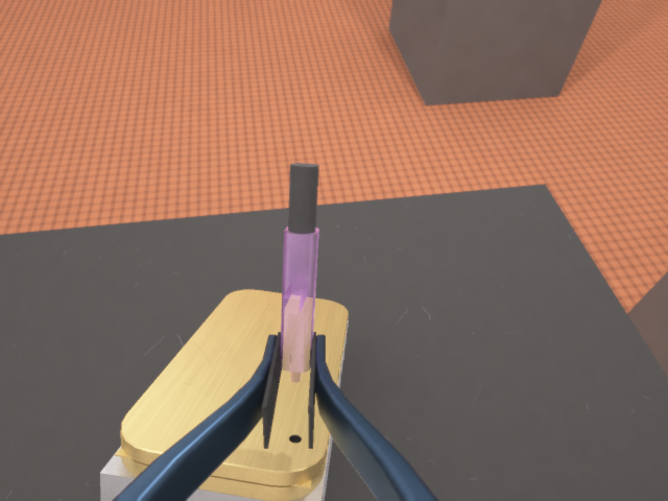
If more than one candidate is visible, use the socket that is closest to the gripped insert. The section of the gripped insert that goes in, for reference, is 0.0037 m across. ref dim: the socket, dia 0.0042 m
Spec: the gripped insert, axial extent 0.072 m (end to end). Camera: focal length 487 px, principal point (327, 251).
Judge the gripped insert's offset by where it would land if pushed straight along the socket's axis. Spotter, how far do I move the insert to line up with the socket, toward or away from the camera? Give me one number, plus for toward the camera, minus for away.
-1.3 mm
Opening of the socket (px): (295, 438)
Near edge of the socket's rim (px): (294, 442)
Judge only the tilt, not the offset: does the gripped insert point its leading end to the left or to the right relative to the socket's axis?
Right
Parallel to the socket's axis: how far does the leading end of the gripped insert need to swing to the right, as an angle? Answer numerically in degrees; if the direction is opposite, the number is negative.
-3
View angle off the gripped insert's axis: 58 deg
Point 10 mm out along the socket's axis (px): (297, 414)
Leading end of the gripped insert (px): (295, 379)
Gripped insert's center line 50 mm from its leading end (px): (301, 236)
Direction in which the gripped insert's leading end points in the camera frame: [-0.06, 0.96, 0.29]
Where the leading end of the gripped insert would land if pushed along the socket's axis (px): (289, 440)
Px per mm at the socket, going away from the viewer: 1.8
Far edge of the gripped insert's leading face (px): (295, 376)
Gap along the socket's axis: 24.4 mm
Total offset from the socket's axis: 2.4 mm
